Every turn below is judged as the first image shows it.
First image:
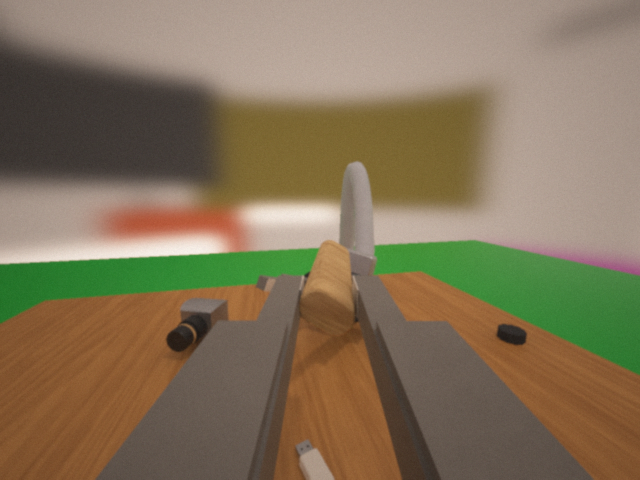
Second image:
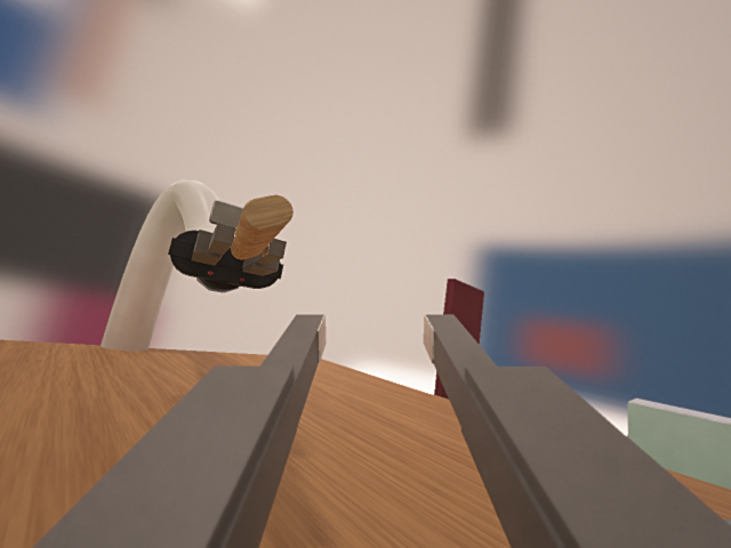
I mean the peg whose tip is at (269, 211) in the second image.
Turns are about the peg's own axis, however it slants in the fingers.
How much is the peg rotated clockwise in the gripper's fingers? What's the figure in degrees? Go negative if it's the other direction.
30.8
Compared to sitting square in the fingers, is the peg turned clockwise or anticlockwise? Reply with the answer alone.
clockwise
